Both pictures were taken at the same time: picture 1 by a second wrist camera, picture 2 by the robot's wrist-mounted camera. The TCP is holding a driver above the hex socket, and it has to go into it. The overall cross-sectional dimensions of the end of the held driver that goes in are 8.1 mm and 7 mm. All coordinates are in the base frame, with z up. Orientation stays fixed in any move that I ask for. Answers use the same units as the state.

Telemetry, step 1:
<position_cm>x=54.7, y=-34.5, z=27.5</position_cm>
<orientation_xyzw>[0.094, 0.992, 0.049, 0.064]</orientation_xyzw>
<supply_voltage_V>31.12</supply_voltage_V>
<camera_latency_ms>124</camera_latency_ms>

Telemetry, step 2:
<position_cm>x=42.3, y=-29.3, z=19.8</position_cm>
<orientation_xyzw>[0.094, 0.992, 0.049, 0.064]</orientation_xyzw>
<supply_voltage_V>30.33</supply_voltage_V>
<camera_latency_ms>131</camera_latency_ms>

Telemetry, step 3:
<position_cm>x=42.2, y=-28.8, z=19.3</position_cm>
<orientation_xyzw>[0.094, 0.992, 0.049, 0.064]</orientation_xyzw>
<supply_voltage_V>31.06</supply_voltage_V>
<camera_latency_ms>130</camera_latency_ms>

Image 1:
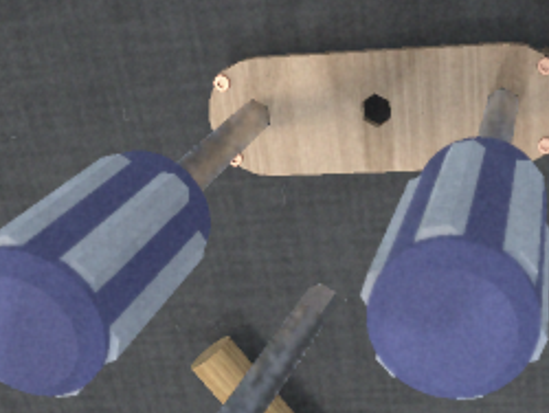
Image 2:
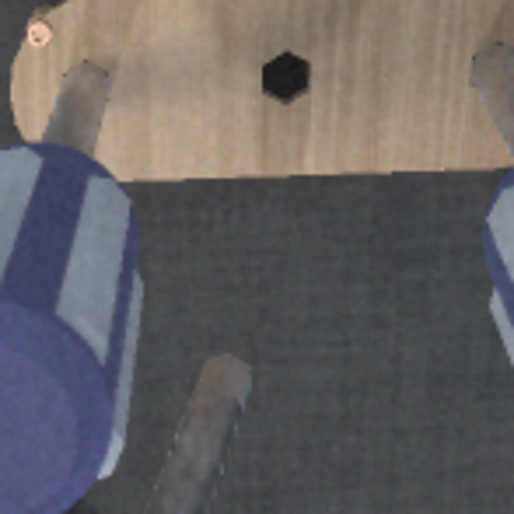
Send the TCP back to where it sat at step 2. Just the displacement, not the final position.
x=0.1, y=-0.5, z=0.5
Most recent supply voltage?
31.06 V
